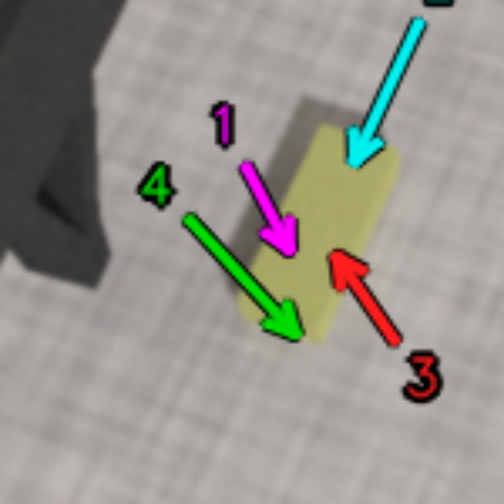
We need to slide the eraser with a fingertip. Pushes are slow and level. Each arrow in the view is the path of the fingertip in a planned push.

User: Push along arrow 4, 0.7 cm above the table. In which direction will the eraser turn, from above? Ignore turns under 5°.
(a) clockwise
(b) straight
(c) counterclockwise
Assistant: c
